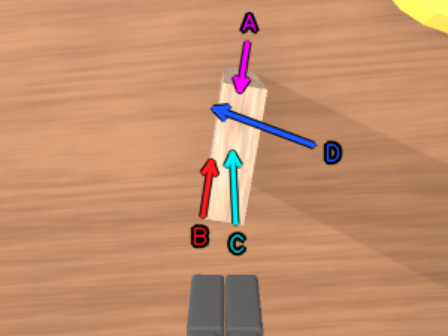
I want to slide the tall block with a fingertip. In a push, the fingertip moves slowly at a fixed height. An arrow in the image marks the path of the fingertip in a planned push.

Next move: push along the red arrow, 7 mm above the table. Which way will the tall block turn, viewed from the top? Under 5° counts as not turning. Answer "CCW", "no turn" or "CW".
no turn
